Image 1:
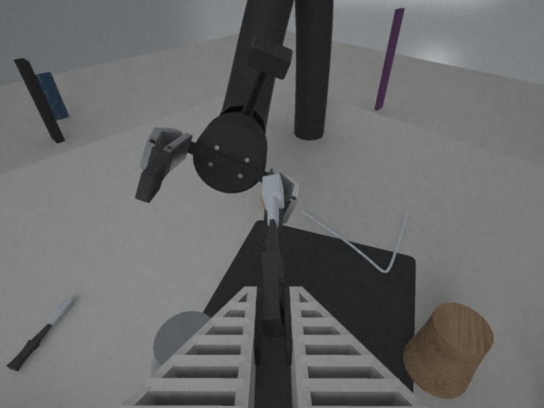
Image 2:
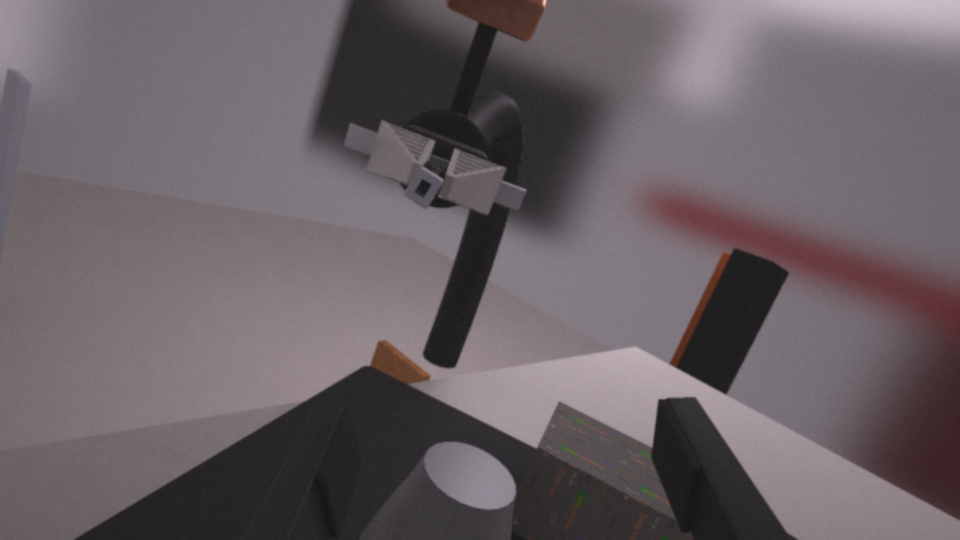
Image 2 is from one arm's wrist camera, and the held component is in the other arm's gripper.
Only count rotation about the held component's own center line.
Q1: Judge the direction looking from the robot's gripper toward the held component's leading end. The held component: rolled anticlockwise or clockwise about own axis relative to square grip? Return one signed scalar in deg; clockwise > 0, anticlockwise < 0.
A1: -12

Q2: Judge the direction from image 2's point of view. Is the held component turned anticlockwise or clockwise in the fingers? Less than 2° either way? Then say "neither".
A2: clockwise

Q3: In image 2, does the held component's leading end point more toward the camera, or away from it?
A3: toward

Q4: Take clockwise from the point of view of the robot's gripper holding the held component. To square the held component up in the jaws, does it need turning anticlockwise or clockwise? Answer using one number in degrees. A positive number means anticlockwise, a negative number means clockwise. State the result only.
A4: -12

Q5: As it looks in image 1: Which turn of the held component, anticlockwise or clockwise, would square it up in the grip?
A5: clockwise
